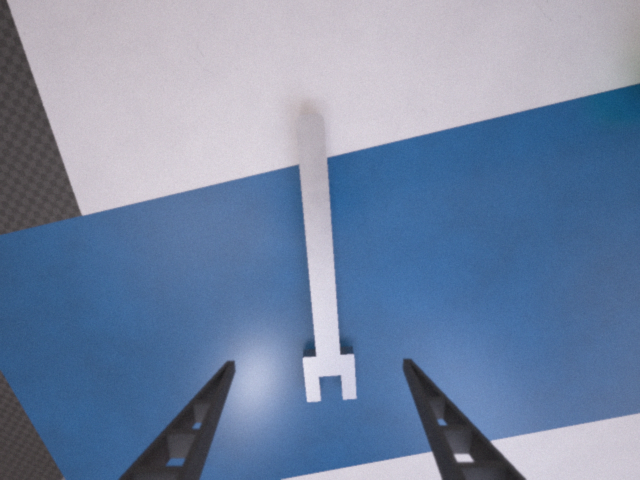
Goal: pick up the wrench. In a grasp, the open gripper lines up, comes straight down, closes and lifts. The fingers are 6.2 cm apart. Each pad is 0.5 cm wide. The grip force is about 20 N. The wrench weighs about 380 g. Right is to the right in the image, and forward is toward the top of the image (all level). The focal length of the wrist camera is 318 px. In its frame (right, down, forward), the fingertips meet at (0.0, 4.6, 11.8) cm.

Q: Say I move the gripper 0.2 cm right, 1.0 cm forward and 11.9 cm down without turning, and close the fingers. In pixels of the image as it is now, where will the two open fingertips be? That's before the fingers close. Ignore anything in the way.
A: (277, 247) and (363, 246)

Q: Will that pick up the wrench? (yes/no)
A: yes

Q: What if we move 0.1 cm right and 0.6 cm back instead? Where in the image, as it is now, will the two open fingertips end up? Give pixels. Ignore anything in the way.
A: (239, 378) and (405, 376)

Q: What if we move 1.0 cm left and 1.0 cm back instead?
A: (210, 389) and (374, 387)

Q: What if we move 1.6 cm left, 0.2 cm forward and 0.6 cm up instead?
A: (183, 371) and (361, 369)
